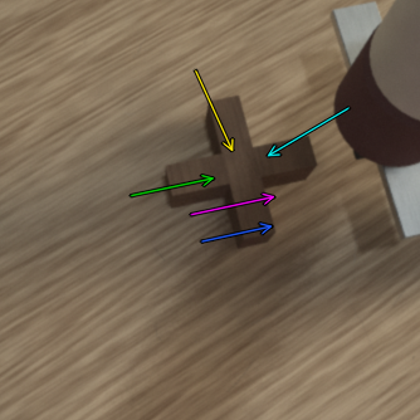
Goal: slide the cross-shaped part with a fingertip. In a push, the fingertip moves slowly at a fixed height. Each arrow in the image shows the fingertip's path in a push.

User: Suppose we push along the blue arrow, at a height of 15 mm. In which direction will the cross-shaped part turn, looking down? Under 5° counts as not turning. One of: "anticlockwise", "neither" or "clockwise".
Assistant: anticlockwise
